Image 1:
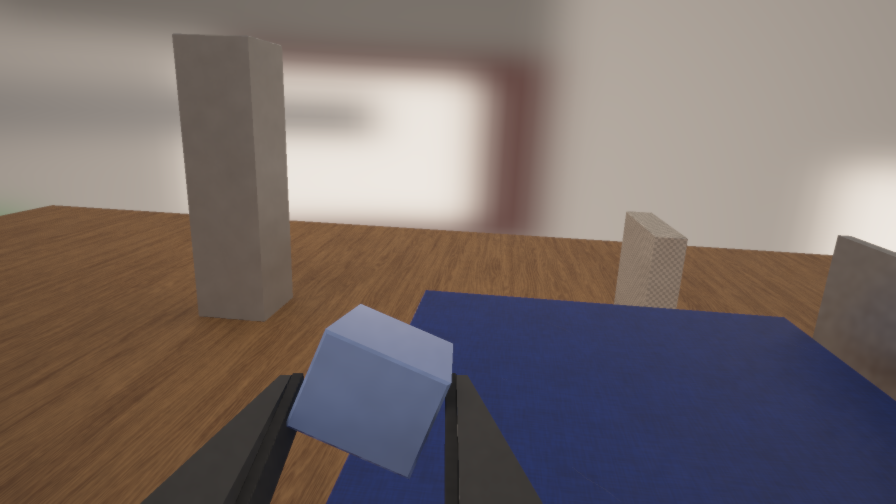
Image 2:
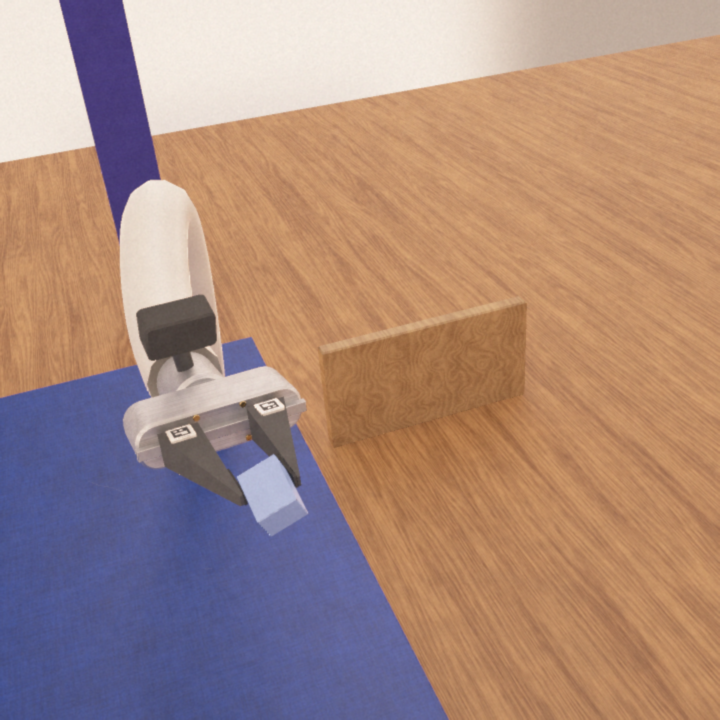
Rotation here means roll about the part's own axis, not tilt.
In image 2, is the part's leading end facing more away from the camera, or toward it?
toward
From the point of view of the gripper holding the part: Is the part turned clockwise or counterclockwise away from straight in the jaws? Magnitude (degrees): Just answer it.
clockwise, 23°
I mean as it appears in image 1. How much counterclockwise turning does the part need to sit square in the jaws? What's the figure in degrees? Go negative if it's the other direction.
23
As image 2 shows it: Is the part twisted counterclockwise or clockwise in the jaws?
counterclockwise
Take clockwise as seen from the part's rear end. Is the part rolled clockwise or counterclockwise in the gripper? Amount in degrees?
clockwise, 23°
